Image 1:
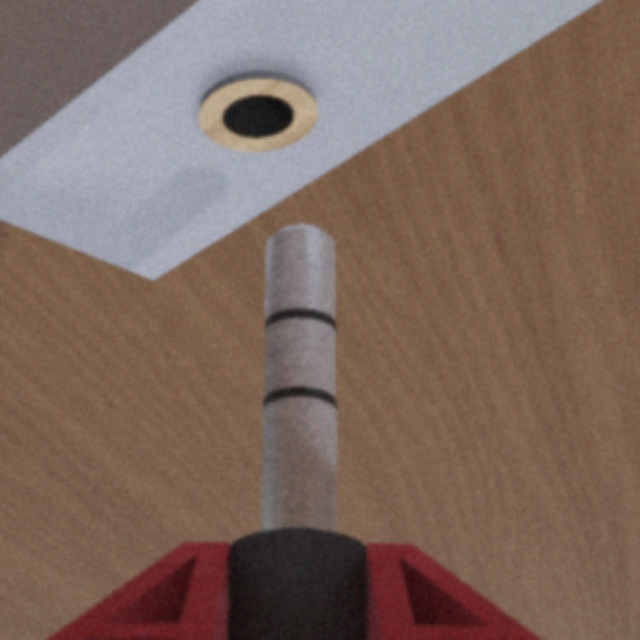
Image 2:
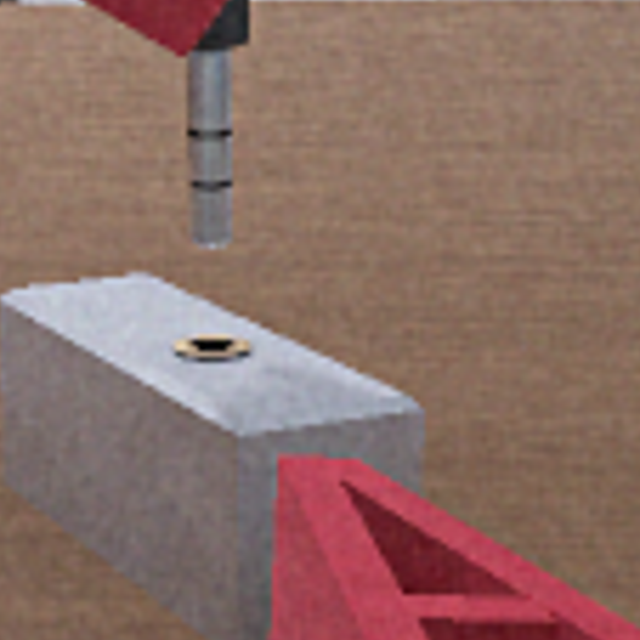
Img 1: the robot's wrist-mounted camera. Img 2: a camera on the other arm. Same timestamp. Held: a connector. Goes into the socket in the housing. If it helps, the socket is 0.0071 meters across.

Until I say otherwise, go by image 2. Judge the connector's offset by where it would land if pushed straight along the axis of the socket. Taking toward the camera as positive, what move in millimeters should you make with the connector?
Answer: 3 mm
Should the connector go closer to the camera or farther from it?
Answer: Closer
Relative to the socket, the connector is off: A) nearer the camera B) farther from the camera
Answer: B
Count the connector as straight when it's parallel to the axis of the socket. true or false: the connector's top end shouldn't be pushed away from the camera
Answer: false
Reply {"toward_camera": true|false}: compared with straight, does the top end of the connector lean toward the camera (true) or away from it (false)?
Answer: {"toward_camera": true}
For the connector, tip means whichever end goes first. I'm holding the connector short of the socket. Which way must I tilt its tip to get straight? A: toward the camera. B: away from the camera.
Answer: A
